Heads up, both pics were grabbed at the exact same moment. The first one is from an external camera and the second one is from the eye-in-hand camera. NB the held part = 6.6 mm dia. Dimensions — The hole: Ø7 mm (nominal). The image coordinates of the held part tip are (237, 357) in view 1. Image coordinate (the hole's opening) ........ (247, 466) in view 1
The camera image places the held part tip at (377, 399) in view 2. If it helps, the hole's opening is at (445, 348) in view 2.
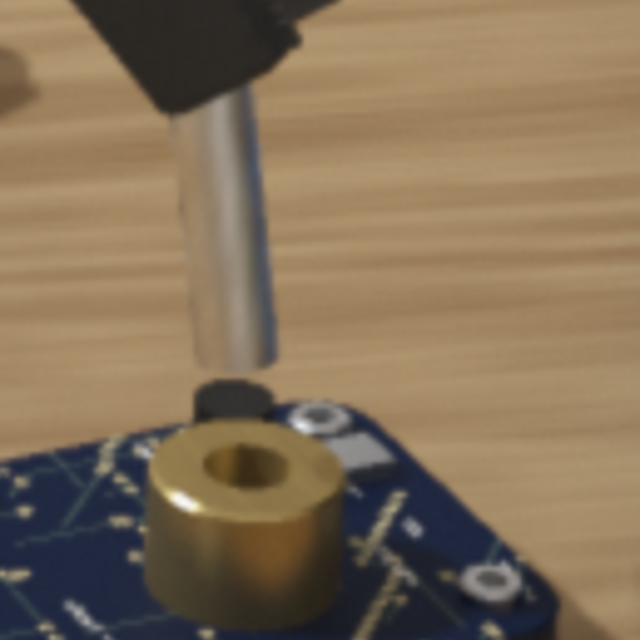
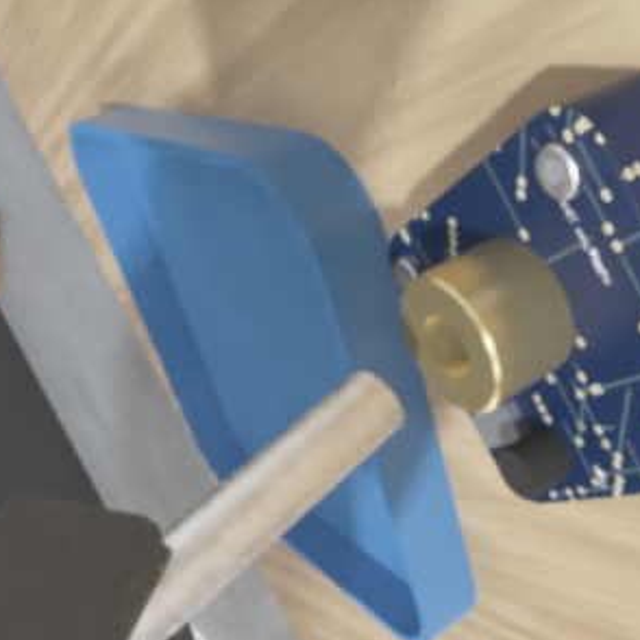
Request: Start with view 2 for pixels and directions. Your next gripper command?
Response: Tilt the held part's back end 10° toward the top of the picture and 4° further from the camera, pivoting on its tip. Move the held part 1 mm toward the top of the picture and 1 mm further from the camera. Then slide it straight in.
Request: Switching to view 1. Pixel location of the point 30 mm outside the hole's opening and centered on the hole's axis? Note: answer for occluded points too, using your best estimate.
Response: (267, 134)
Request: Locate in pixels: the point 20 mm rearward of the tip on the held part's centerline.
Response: (213, 123)
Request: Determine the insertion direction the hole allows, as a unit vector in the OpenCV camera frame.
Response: [0.04, 0.90, 0.44]
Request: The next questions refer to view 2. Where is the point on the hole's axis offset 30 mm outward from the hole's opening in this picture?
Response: (173, 502)
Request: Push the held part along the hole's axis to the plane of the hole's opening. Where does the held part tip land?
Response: (454, 355)
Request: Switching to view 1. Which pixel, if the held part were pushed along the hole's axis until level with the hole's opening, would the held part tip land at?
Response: (231, 462)
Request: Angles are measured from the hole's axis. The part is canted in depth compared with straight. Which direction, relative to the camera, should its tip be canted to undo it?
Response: Away from the camera
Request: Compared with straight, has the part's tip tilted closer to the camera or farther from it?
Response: Closer to the camera.
